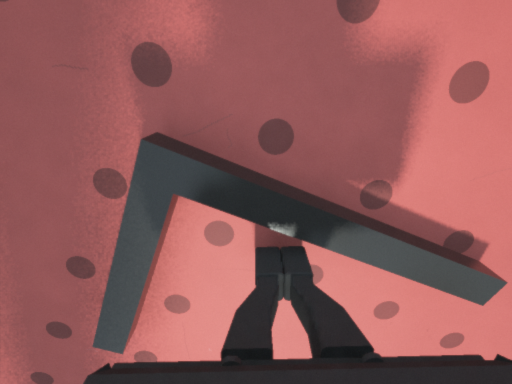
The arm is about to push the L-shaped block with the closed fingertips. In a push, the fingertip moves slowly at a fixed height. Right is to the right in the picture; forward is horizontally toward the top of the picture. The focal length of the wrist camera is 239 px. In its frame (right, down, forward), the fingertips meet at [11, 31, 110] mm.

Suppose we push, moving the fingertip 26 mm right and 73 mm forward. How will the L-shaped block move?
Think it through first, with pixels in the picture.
The push goes from [279, 259] to [364, 85].
In the picture, it goes mostly up.
The center of mass is at [255, 244].
The push's line passes right of the center of mass.
Pushing up, right of the center of mass, turns it counterclockwise.
Answer: It slides, and turns counterclockwise by about 25° (seen from above).
